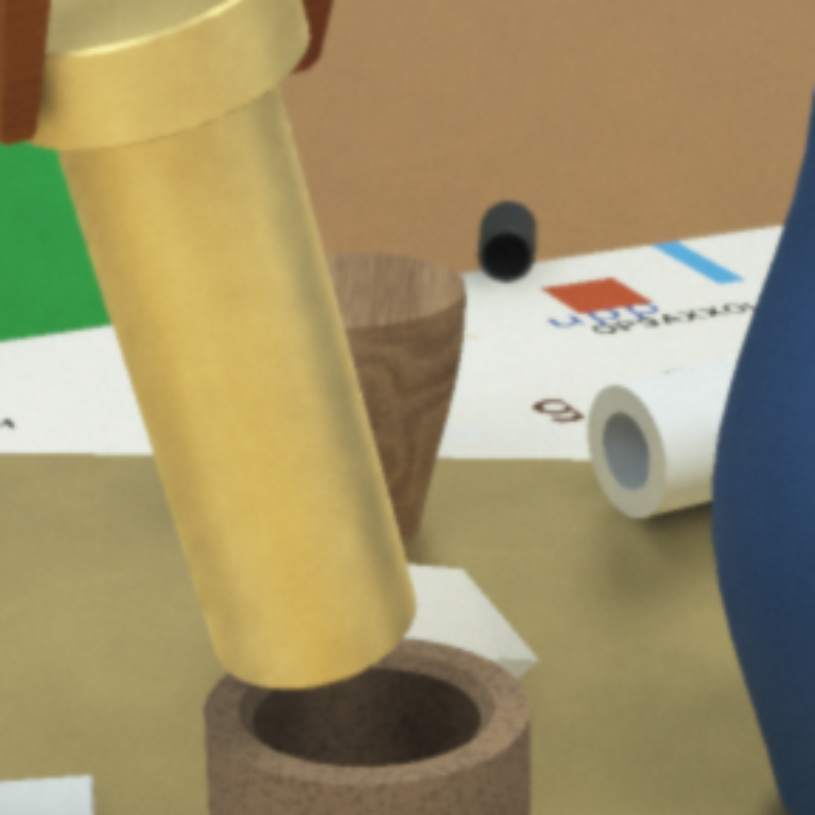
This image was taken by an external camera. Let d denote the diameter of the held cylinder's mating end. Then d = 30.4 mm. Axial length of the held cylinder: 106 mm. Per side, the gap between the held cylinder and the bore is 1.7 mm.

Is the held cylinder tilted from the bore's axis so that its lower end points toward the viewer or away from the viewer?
Away
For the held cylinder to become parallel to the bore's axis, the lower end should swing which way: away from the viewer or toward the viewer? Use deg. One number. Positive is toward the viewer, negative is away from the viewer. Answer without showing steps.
10.7
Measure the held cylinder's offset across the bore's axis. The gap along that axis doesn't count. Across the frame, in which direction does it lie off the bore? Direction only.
left
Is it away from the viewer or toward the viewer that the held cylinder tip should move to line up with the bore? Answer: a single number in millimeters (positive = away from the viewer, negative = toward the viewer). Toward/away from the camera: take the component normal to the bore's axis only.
1
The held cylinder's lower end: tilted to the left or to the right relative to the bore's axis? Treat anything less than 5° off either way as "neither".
Right
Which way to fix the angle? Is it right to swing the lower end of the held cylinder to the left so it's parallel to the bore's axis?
Yes
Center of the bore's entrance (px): (366, 706)
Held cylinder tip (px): (317, 631)
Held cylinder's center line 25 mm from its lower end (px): (277, 492)
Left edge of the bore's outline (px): (252, 708)
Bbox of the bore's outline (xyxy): [252, 656, 480, 760]
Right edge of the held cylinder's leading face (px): (407, 614)
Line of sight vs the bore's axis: 63.1°
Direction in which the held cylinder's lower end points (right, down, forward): [0.26, 0.84, 0.47]
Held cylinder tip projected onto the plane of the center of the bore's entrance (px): (320, 710)
